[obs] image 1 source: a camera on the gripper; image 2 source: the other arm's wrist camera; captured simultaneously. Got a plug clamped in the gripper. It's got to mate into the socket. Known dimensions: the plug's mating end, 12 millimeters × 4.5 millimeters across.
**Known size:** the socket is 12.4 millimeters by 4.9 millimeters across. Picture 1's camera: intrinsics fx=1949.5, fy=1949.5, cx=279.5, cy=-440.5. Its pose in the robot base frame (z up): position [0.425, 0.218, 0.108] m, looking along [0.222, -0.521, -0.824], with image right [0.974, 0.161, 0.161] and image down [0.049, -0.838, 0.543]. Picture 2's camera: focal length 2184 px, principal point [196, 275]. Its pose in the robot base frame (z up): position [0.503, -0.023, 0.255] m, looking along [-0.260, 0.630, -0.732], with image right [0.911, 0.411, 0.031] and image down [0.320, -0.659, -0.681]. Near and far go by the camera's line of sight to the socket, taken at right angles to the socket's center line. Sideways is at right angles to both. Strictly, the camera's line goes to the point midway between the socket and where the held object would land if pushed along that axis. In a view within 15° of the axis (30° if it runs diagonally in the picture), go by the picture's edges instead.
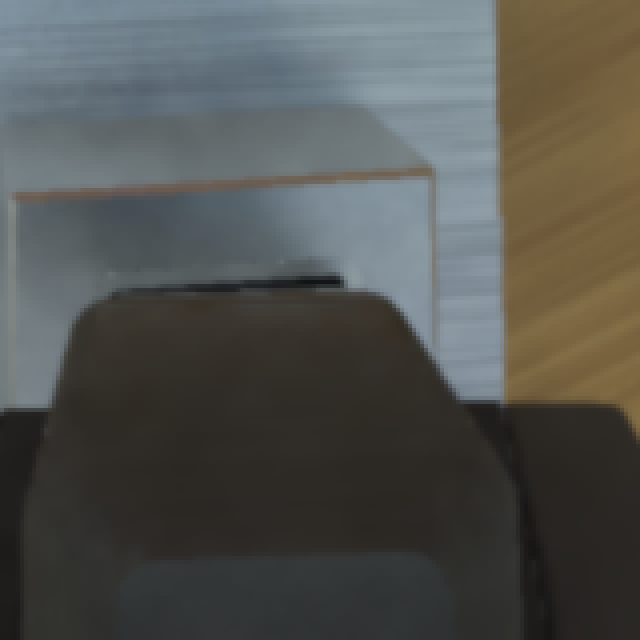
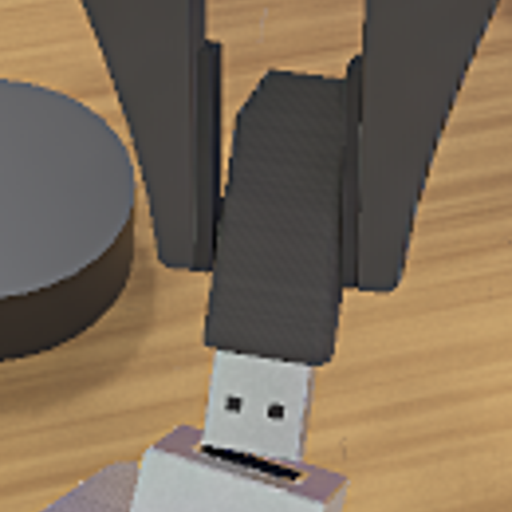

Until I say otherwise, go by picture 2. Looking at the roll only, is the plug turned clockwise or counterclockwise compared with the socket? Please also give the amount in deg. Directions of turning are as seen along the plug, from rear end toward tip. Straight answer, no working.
1° clockwise

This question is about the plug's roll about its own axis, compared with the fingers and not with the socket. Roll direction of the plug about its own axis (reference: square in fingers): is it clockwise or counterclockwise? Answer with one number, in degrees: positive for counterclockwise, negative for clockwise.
0

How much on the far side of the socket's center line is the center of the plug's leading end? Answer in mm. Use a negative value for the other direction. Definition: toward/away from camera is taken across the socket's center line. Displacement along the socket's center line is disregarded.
0.0

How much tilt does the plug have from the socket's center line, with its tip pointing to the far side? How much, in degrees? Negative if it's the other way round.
-9

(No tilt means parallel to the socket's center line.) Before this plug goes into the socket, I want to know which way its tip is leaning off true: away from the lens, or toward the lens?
Toward the lens
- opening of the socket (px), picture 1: [228, 330]
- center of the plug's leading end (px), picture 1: [231, 336]
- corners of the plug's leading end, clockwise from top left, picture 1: [113, 293], [347, 287], [349, 380], [113, 387]
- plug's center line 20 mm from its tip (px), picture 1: [246, 430]
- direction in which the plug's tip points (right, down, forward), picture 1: [-0.06, 0.20, 0.98]
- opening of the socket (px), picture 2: [250, 461]
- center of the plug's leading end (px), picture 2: [252, 453]
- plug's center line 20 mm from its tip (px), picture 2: [276, 290]
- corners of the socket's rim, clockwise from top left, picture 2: [197, 450], [208, 442], [303, 472], [294, 481]
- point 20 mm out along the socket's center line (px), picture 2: [291, 305]
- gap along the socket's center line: 1.1 mm
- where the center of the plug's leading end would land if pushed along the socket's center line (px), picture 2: [250, 461]
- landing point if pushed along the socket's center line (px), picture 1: [227, 330]
